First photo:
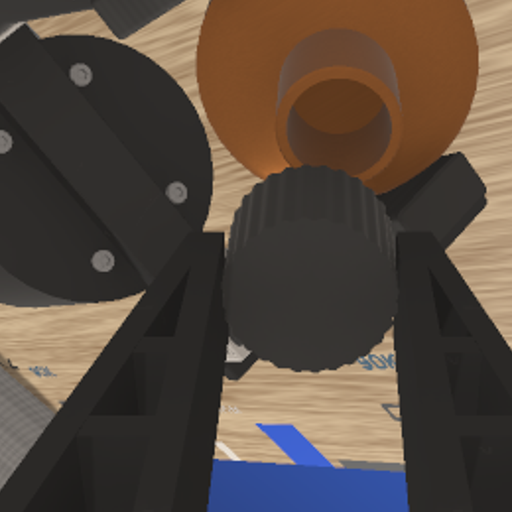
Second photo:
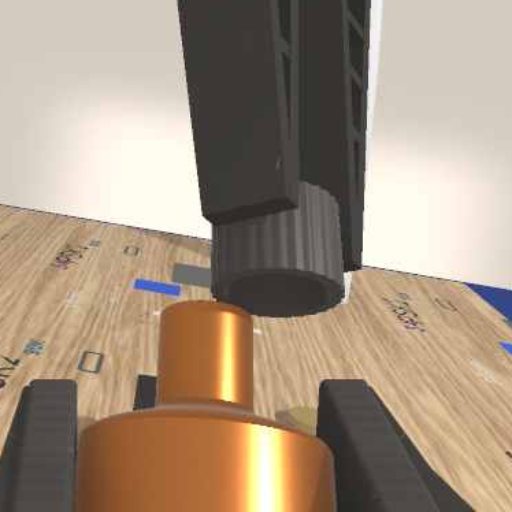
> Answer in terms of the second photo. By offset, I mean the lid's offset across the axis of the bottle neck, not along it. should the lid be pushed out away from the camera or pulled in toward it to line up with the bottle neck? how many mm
pushed out away from the camera, 10.7 mm

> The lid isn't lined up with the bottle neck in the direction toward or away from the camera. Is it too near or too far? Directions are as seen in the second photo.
Too near

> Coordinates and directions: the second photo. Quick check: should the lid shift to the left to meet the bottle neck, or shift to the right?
It should shift to the left.

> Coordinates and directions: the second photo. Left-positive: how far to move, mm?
12.1 mm

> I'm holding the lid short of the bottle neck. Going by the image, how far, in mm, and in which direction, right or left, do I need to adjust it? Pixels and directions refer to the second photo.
12.1 mm, left
